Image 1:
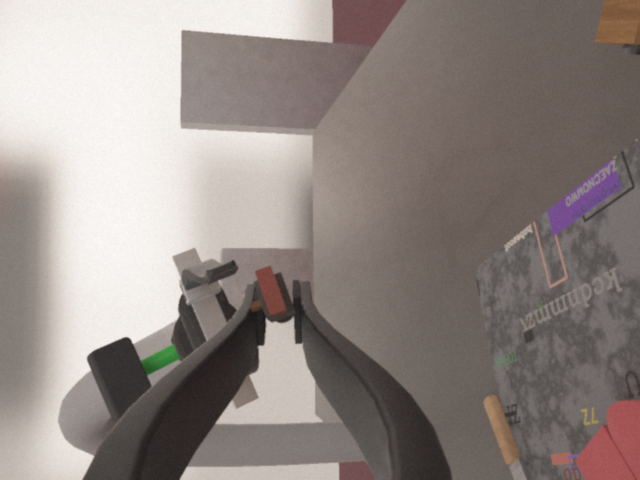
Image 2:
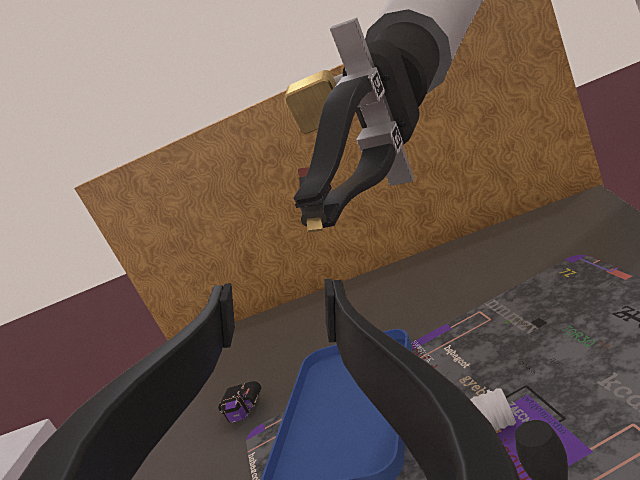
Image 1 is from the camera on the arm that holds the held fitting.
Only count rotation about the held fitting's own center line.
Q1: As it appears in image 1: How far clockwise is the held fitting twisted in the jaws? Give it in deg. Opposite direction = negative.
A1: -17
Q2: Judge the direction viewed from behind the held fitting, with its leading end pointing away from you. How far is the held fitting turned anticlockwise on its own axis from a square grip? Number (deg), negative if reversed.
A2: 17
